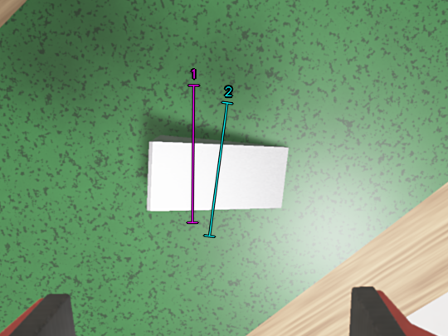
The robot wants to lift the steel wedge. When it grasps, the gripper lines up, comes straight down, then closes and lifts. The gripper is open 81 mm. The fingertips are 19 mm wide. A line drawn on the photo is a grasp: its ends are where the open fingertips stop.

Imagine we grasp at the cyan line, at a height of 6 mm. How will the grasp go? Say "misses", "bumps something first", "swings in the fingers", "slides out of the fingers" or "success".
success
